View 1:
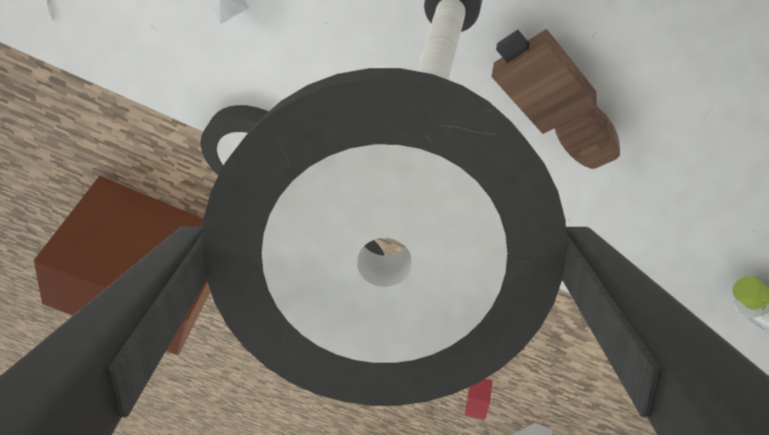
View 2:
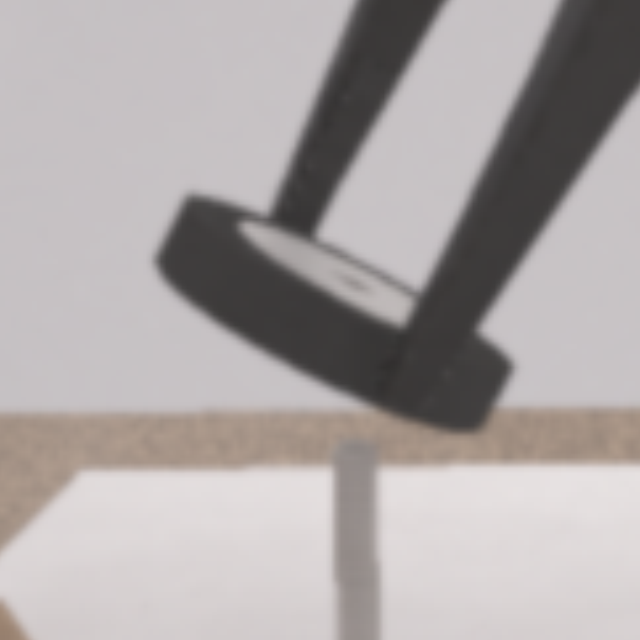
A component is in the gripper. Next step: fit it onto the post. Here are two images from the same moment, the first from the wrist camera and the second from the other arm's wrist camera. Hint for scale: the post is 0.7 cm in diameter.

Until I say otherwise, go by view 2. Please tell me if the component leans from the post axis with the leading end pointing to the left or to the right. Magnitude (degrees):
Left, 28 degrees
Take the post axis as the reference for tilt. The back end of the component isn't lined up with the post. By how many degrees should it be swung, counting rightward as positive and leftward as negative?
-28°
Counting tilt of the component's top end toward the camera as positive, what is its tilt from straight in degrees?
3°
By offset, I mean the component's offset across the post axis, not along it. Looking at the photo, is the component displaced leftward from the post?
Yes
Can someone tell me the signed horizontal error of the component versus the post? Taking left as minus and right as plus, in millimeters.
-4.8 mm
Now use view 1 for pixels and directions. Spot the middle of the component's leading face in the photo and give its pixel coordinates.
[384, 233]
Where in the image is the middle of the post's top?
[409, 156]
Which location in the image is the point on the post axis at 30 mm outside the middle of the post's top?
[370, 292]
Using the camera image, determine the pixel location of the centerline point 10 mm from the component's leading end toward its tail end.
[384, 260]
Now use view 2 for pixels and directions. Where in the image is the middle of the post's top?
[354, 440]
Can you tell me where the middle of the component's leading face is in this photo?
[319, 344]
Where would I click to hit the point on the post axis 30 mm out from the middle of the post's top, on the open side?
[350, 243]
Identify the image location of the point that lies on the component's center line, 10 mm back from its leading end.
[350, 286]
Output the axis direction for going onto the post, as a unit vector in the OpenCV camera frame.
[0.00, 0.99, 0.17]
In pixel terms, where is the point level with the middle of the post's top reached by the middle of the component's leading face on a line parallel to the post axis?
[322, 441]
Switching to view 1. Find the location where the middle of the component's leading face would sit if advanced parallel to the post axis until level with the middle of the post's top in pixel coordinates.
[401, 173]
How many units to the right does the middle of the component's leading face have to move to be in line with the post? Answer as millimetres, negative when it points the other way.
0.5
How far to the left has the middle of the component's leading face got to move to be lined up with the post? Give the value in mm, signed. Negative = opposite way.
-0.5
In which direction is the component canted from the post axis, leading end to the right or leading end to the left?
Left
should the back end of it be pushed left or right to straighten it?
left
